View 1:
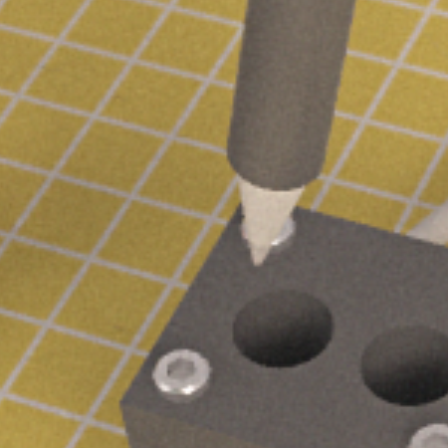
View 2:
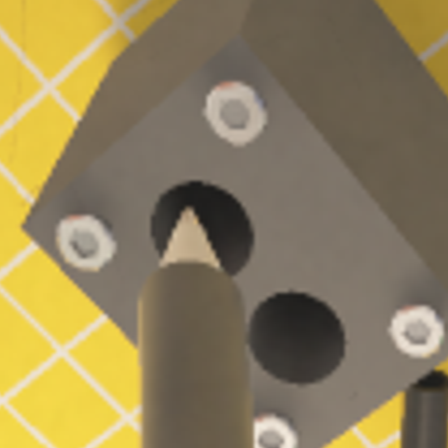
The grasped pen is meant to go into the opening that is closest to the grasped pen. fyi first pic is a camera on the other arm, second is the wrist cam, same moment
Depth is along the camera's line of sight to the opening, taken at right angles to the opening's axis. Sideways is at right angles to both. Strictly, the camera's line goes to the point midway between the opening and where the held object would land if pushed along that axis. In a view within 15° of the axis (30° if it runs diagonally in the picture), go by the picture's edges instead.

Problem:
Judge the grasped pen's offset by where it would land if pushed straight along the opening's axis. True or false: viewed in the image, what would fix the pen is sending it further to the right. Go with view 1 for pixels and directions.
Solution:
True
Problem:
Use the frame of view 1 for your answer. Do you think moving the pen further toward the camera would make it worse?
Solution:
No
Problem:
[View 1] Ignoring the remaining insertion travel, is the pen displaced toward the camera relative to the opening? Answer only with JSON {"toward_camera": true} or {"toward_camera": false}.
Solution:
{"toward_camera": false}
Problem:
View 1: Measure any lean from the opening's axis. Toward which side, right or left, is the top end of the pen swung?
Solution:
right
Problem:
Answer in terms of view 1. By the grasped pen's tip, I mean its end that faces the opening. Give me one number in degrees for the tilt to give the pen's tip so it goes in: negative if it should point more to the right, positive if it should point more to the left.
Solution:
-11.0°
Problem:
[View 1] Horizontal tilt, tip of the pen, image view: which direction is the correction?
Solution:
Right
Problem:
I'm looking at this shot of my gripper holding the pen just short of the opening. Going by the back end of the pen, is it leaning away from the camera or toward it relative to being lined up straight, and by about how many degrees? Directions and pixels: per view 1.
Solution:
Toward the camera, 4.0°
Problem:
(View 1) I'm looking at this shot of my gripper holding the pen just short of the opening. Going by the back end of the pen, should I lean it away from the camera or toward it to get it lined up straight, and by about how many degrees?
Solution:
Away from the camera, 4.0°
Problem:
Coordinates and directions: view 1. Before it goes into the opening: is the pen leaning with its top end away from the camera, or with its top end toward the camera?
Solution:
toward
